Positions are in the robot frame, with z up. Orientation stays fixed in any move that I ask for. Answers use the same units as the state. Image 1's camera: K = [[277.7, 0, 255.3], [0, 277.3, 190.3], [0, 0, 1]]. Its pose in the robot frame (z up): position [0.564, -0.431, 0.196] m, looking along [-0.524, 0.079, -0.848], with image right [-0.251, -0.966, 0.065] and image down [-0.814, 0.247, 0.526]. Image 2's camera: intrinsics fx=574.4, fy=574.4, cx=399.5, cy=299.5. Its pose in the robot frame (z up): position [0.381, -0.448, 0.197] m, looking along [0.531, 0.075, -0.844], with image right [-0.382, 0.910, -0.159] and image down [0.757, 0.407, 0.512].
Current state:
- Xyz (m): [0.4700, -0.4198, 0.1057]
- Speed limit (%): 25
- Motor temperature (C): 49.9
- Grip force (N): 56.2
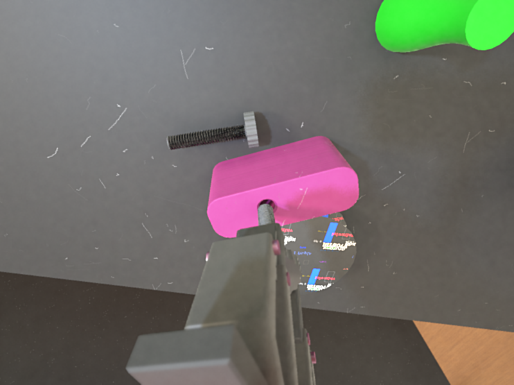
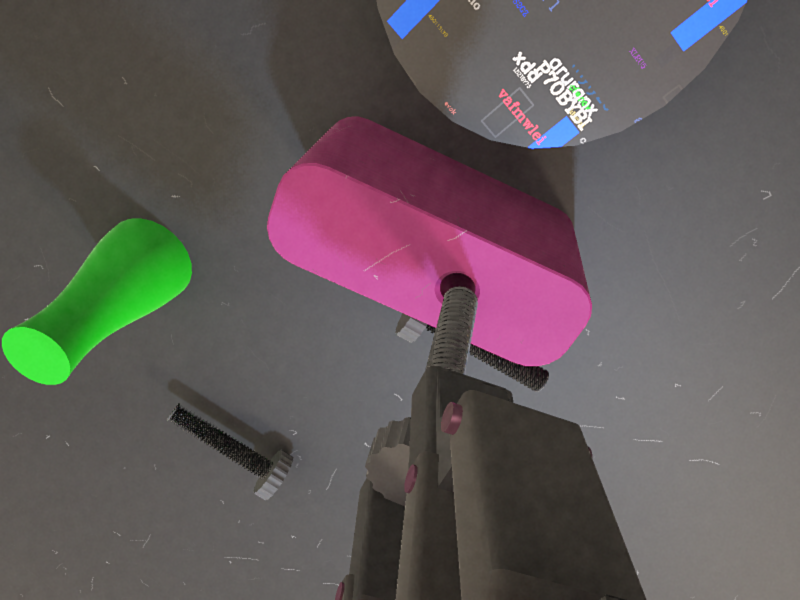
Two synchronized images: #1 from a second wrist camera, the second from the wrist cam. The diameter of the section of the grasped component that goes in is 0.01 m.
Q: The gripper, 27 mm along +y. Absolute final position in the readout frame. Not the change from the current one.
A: [0.4700, -0.3928, 0.1057]
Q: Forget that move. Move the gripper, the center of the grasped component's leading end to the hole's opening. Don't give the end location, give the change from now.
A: [-0.0002, -0.0016, -0.0034]
